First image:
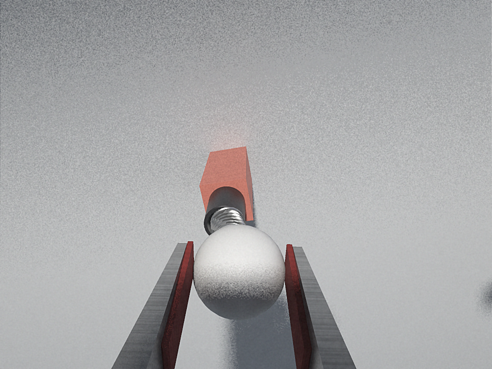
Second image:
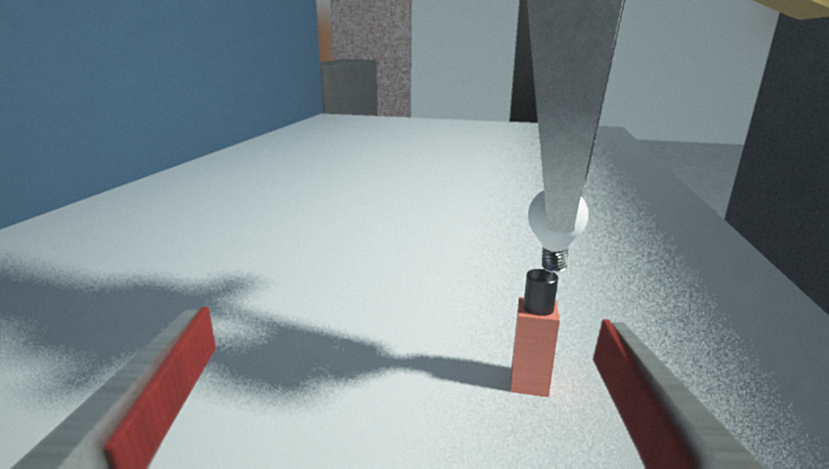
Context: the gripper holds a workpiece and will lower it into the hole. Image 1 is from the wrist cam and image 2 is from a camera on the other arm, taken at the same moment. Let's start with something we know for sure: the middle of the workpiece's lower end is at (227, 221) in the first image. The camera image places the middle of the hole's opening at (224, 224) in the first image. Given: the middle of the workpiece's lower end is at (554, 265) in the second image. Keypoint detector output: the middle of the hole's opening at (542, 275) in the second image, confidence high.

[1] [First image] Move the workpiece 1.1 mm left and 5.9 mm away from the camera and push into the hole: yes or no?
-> No. Tilt the workpiece's rear end 10° left, pivoting on its leading end. Then make that move, and push it straight in.
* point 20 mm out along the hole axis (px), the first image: (221, 250)
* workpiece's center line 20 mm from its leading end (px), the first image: (234, 250)
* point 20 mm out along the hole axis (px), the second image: (546, 242)
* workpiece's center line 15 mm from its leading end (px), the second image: (555, 242)
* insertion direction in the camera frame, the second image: [-0.01, 0.93, 0.38]
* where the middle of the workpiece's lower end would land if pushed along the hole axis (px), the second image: (552, 278)
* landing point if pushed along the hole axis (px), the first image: (228, 212)
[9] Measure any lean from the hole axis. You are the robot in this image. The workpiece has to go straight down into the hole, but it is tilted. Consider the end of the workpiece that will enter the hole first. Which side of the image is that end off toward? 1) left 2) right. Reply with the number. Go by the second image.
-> 2
